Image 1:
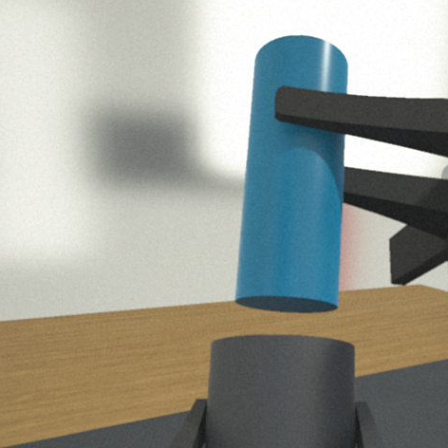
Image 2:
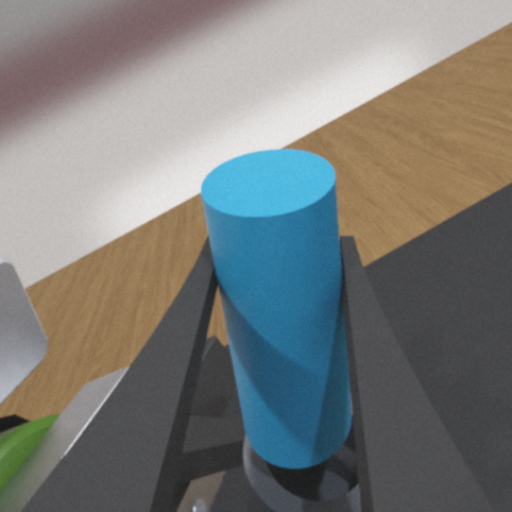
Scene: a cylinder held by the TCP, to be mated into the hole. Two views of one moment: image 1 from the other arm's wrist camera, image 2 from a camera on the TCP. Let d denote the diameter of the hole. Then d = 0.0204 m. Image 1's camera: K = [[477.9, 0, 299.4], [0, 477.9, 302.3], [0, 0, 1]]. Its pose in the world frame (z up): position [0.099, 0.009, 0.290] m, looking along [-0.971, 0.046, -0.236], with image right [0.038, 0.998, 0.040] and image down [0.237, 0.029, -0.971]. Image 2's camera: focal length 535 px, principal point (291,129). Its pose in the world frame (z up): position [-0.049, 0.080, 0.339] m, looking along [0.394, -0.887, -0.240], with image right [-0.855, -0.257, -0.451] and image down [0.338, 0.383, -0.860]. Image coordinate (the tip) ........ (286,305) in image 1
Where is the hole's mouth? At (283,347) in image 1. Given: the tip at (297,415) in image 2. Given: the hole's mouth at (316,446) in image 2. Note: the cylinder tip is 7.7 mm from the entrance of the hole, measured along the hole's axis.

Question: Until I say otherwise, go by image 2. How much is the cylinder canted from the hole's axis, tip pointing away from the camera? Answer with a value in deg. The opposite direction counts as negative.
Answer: 1
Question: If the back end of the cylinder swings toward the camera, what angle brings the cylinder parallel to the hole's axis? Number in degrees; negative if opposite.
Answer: -1
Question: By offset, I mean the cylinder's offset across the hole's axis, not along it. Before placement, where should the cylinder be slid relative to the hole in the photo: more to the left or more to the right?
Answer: It should be slid more to the right.
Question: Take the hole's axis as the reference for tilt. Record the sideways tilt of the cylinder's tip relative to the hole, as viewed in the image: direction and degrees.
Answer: Right, 5°
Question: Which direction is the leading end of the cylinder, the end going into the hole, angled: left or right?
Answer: right
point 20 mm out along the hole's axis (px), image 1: (285,252)
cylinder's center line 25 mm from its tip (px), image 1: (294,184)
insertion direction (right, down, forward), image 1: [-0.02, 0.97, -0.24]
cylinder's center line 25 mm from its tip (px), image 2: (284,313)
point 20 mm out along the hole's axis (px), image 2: (318,369)
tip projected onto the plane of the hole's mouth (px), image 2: (297,443)
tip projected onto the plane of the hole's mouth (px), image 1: (285,344)
